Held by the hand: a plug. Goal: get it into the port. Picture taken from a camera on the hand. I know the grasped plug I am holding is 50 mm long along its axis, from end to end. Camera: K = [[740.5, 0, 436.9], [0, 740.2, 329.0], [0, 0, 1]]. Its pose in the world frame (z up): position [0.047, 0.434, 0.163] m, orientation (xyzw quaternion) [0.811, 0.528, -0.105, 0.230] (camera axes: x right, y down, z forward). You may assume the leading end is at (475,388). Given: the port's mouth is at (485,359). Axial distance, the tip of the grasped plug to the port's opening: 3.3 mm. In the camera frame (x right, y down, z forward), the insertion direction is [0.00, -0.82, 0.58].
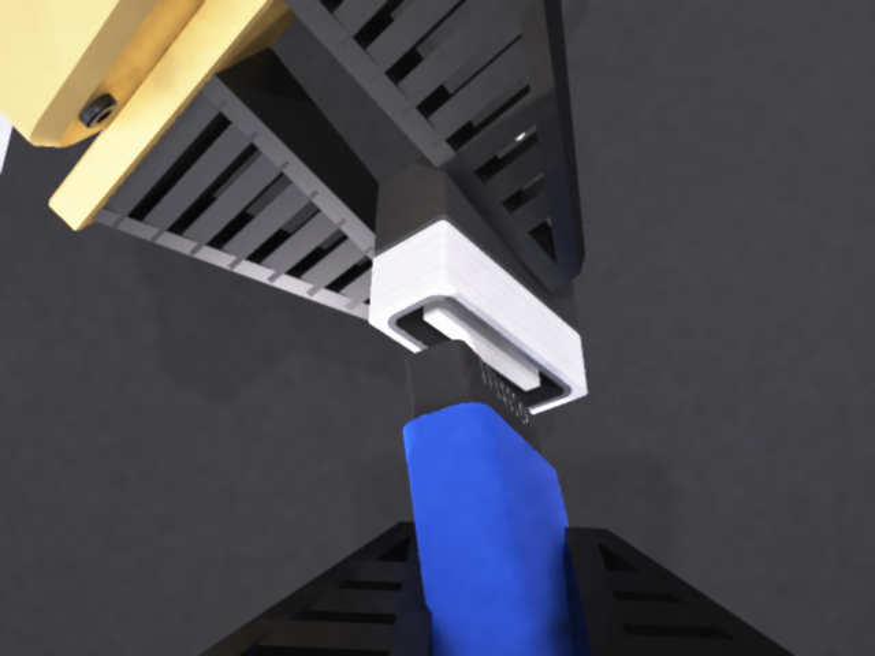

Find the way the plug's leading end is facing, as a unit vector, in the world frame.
[-0.79, -0.08, -0.61]

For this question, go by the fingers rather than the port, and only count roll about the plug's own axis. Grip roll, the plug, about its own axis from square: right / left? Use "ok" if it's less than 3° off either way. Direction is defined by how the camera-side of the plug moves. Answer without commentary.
Left

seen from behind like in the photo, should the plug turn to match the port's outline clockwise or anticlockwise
anticlockwise

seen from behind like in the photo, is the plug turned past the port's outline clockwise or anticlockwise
clockwise

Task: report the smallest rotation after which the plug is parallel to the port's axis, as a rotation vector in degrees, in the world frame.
[3, -8, -3]

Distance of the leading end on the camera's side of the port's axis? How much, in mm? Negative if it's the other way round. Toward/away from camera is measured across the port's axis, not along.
-1.8

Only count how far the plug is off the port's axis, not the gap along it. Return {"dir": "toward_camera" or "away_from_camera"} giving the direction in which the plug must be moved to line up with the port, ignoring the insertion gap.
{"dir": "toward_camera"}

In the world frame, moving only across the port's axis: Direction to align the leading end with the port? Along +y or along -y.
+y

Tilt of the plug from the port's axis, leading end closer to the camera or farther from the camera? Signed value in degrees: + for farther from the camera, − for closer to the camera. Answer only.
-5

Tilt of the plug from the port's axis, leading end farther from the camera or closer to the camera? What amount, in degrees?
5° closer
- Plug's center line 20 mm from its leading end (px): (504,542)
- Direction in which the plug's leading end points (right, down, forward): [-0.14, -0.85, 0.51]
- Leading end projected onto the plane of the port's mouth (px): (474,367)
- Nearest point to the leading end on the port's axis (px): (486,381)
